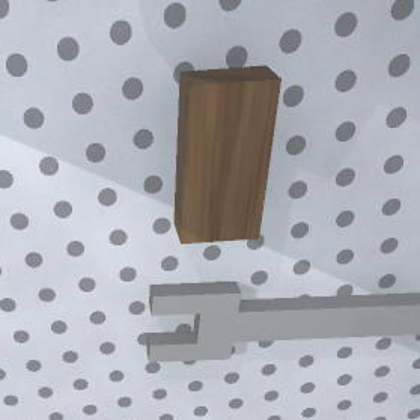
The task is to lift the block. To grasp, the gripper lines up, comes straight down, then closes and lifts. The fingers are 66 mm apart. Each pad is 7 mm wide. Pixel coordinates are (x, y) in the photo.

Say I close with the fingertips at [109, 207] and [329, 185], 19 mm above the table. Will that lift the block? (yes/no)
no
